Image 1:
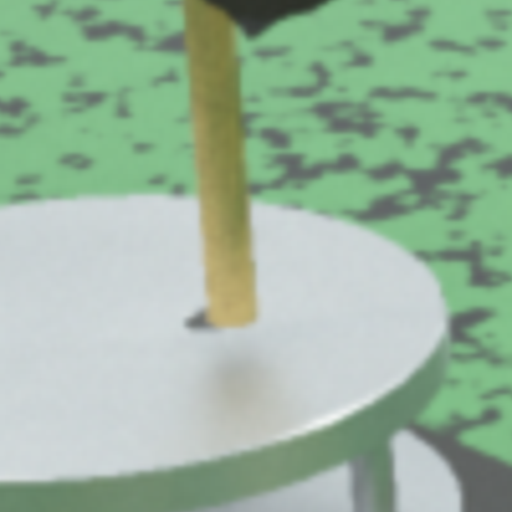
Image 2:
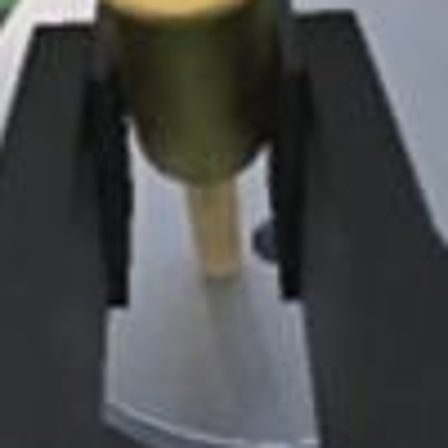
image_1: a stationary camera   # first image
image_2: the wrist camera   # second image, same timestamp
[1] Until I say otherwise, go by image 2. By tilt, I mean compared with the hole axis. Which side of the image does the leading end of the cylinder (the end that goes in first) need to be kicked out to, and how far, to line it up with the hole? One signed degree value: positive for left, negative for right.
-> 2°

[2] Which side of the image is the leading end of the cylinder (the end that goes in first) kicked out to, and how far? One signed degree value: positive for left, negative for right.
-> -2°

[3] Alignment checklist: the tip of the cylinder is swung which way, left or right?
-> right

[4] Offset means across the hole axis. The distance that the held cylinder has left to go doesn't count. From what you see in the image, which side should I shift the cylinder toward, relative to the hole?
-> The right

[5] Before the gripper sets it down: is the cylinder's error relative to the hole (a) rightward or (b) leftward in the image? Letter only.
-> b

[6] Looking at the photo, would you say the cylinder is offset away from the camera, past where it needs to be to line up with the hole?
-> No

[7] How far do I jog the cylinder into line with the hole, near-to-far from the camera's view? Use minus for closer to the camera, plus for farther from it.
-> +3.4 mm

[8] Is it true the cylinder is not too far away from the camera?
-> Yes
